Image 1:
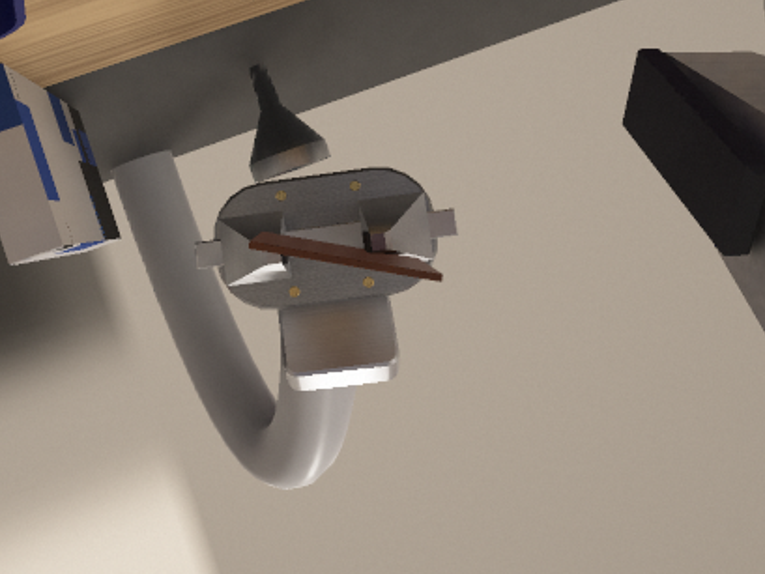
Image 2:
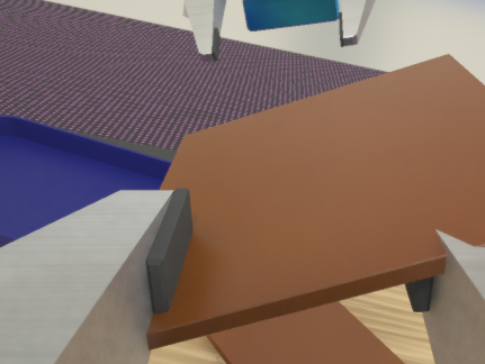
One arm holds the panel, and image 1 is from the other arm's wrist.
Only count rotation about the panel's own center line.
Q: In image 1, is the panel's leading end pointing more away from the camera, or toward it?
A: Toward
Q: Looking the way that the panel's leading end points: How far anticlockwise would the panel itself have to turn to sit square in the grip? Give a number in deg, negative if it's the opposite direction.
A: -17
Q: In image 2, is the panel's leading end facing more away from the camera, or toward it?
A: Away
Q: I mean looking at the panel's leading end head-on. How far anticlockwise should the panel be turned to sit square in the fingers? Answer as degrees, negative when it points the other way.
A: 17
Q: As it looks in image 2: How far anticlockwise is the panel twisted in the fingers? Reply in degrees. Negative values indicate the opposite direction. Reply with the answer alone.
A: 17
